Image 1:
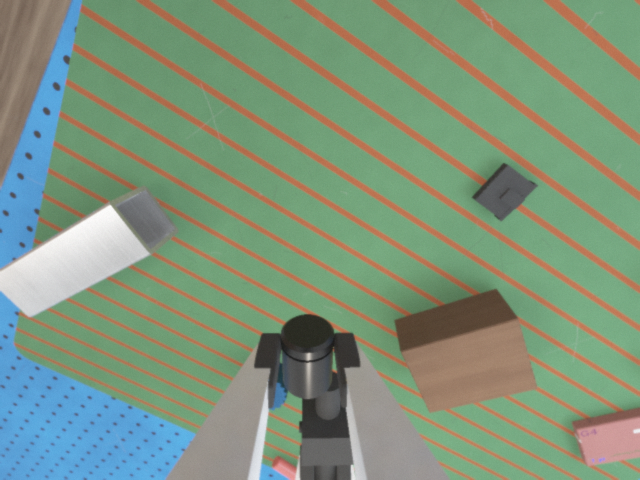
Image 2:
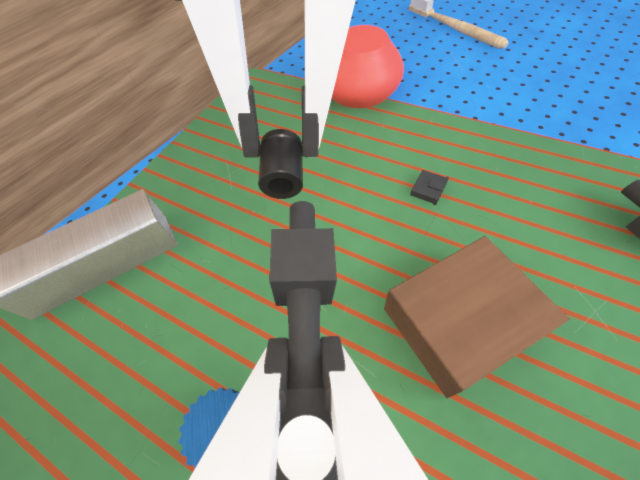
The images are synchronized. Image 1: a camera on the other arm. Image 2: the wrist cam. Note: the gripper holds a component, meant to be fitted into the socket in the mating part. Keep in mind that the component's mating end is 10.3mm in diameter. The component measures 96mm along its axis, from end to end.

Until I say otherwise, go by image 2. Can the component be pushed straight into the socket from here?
Not yet. Shift the component 9 mm to the left and 4 mm nearer to the camera. Then slide it straight in.
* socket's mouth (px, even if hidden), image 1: (307, 377)
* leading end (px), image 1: (329, 380)
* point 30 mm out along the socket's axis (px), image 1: (307, 425)
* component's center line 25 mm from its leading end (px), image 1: (327, 418)
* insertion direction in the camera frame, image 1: [0.02, -0.87, -0.49]
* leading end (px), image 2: (302, 208)
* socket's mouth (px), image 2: (280, 186)
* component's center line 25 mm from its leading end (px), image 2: (303, 263)
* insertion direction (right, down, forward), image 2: [-0.04, -0.88, 0.47]
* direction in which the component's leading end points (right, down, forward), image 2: [-0.04, -0.88, 0.47]
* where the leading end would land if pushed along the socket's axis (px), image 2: (301, 193)
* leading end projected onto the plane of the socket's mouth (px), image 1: (329, 367)
